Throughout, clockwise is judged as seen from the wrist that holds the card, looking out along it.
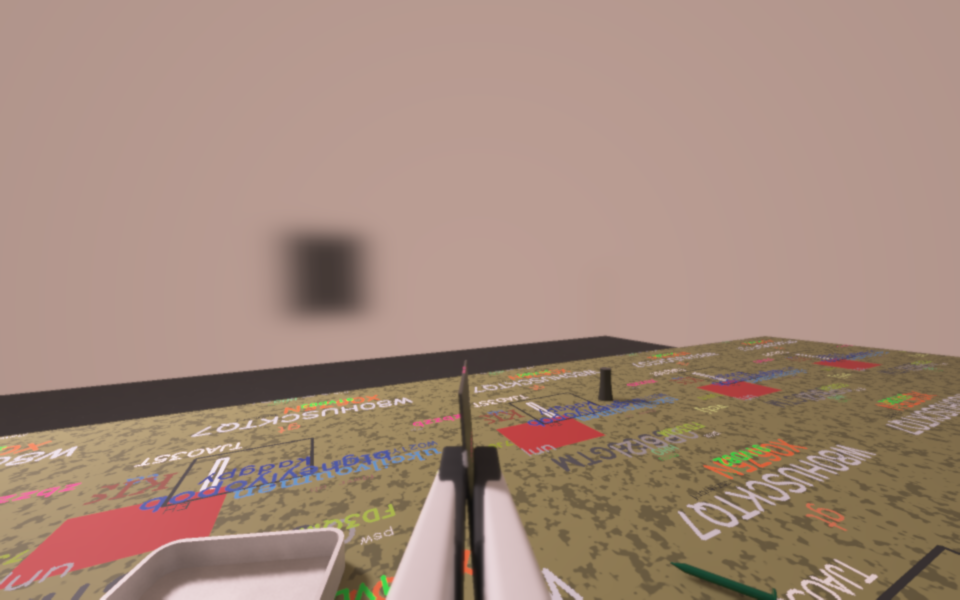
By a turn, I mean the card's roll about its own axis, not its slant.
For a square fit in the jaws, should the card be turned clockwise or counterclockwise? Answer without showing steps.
clockwise
